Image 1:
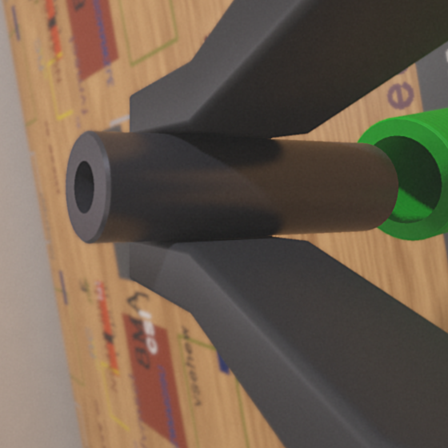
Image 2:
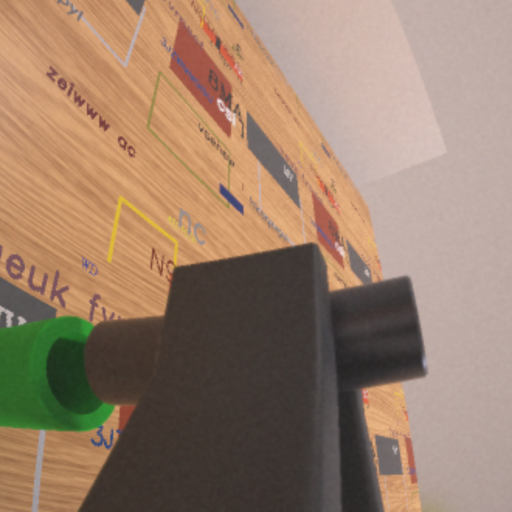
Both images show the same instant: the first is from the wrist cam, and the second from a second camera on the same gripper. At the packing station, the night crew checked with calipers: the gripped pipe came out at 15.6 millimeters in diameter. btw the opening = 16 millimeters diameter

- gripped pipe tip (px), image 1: (358, 187)
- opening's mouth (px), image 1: (399, 179)
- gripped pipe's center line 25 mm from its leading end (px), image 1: (244, 187)
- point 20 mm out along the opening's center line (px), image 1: (315, 199)
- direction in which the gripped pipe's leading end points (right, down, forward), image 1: [0.91, 0.00, 0.42]
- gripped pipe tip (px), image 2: (111, 362)
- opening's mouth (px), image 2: (79, 373)
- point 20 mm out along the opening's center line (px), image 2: (160, 363)
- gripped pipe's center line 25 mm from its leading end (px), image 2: (243, 354)
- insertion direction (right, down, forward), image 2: [-0.88, 0.36, 0.31]
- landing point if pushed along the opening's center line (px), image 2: (81, 366)
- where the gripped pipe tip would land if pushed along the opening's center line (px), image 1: (391, 179)

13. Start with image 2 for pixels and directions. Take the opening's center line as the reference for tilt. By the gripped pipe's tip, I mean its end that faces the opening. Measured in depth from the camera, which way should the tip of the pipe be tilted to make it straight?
Away from the camera

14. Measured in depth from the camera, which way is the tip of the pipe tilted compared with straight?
Toward the camera

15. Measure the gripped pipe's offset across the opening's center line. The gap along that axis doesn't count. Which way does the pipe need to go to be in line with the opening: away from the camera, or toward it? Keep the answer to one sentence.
It needs to go toward the camera.

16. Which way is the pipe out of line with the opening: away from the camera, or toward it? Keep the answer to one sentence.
It is out of line away from the camera.

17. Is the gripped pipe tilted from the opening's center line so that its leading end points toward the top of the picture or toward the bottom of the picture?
up

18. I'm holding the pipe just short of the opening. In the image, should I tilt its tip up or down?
Down

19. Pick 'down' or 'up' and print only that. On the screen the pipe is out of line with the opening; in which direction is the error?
up

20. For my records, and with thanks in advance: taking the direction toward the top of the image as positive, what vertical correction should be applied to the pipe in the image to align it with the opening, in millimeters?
-1.3 mm
